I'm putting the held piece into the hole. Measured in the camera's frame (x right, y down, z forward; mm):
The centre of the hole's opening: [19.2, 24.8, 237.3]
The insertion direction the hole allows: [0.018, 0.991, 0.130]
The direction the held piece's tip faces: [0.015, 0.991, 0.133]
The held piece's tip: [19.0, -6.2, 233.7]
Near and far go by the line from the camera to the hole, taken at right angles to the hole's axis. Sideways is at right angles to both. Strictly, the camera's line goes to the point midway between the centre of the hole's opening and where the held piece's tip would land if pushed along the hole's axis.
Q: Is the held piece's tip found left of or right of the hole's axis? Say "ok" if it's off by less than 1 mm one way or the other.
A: ok
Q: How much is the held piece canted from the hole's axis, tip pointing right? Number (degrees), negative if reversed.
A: 0
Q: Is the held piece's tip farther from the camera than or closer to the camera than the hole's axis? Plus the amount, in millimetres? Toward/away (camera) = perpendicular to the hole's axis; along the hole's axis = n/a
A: 0.5 mm farther
